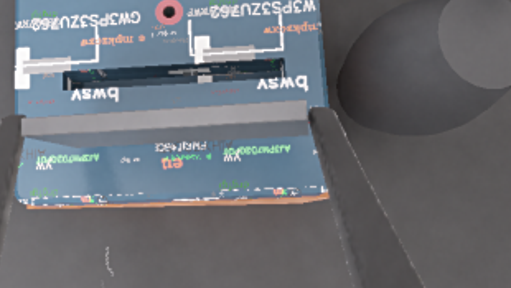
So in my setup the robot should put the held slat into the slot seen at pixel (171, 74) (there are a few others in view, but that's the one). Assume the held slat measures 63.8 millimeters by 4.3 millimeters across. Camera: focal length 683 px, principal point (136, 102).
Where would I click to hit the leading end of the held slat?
(187, 134)

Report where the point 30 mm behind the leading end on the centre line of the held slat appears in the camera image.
(163, 122)

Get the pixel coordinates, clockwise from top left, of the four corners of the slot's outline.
(62, 71), (284, 57), (286, 77), (62, 90)

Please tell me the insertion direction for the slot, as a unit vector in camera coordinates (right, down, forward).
[0.12, 0.21, 0.97]

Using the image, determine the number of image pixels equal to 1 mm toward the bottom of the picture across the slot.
3.3

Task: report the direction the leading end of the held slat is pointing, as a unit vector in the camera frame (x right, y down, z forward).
[0.25, 0.13, 0.96]

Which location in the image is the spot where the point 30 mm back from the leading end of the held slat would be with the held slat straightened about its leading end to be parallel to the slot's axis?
(180, 113)

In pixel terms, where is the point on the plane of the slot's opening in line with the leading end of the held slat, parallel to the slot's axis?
(189, 140)

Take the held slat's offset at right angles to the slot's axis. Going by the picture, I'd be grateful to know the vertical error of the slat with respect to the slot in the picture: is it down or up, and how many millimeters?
Down, 19.7 mm

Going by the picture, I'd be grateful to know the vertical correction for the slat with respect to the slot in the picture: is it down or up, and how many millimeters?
Up, 19.7 mm

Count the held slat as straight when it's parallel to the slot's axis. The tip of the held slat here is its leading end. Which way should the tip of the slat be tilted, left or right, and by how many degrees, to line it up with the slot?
Left, 8 degrees

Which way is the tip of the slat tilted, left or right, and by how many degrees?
Right, 8 degrees

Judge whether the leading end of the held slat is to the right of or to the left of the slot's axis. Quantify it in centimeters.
Right, 0.49 cm

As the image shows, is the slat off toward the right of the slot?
Yes

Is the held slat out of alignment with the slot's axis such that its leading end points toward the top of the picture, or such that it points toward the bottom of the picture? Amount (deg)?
Up, 4°
